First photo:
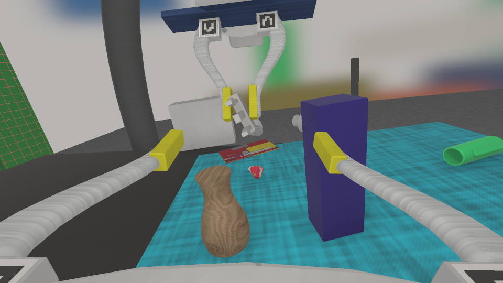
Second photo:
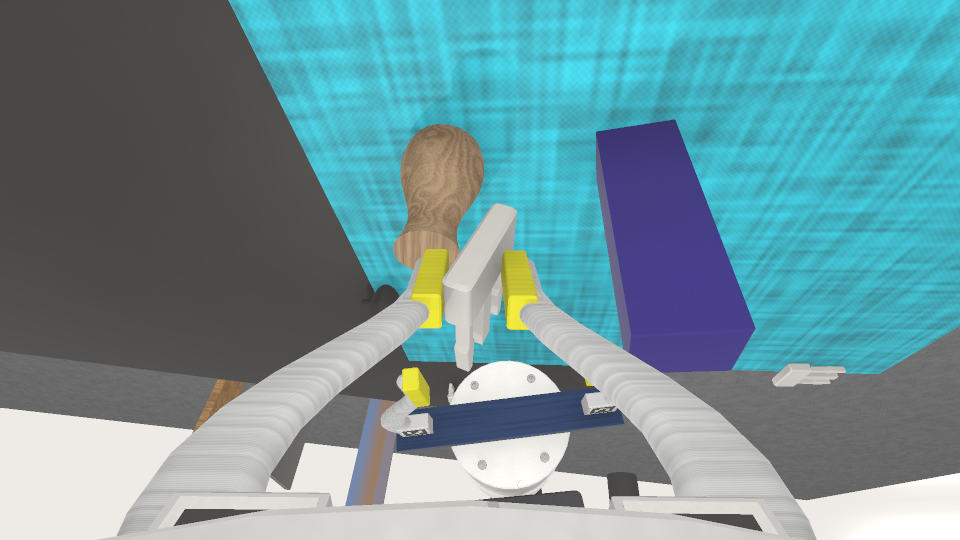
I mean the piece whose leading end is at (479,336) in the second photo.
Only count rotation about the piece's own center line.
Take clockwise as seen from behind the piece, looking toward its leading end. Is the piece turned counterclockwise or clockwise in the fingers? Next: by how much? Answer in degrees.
23 deg clockwise
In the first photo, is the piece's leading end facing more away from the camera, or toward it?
Toward
